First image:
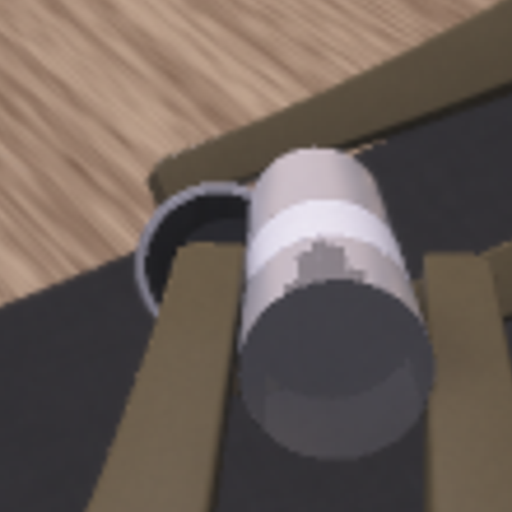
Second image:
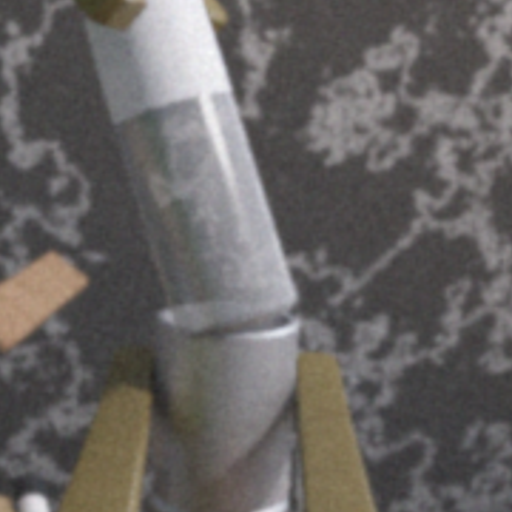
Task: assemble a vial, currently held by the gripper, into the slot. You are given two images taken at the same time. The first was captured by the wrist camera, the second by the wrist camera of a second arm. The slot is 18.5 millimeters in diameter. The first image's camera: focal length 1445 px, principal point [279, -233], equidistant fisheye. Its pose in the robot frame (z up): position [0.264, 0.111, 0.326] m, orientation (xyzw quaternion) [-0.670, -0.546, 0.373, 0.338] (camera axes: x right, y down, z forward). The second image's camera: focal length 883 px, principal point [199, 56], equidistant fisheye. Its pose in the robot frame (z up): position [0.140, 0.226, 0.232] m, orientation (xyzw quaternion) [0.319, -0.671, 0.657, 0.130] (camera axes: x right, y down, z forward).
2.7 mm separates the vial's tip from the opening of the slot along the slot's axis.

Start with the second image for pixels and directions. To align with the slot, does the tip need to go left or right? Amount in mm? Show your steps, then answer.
Tip at [239, 322], slot at [227, 317]
Gap along the axis ≈ 2.7 mm
Pushed straight in, it lands at [238, 341]
Its miss has a component of 11.6 px right
Scale that way ≈ 7.12 px/mm
Offset = 11.6 / 7.12 = 1.6 mm
Answer: 1.6 mm left

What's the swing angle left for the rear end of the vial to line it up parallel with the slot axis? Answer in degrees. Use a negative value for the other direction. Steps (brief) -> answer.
Tip at [239, 322]
30 mm back along its center line: [172, 108]
If it were straight, that would be at [248, 97]
The difference has a component of 76.1 px left
At about 7.55 px/mm, that's 76.1 / 7.55 = 10.1 mm
Its rear end leans asin(10.1 / 30) = 20° that way, so its tip points right
Answer: -20

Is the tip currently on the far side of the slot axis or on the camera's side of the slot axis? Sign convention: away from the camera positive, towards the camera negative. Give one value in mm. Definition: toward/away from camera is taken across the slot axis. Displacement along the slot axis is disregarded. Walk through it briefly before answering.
Tip at [239, 322], slot at [227, 317]
Gap along the axis ≈ 2.7 mm
Pushed straight in, it lands at [238, 341]
Its miss has a component of 23.3 px towards the camera
Scale that way ≈ 1.72 px/mm
Offset = 23.3 / 1.72 = 13.5 mm
Answer: -13.5

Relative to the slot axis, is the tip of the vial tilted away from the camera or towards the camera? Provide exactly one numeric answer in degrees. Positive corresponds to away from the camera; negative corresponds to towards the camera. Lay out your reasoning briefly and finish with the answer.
If it were straight, the vial would be seen about 76° from end-on
It's seen about 83° from end-on
Its rear end leans 83 - 76 = 7° away from the camera, so its tip points towards the camera
Answer: -7
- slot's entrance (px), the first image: [219, 265]
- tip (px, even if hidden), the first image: [315, 210]
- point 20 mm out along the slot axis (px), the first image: [205, 249]
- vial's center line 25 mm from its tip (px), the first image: [322, 263]
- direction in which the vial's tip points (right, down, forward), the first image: [0.00, 0.08, 1.00]
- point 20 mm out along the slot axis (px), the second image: [233, 184]
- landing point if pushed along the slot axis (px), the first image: [315, 212]
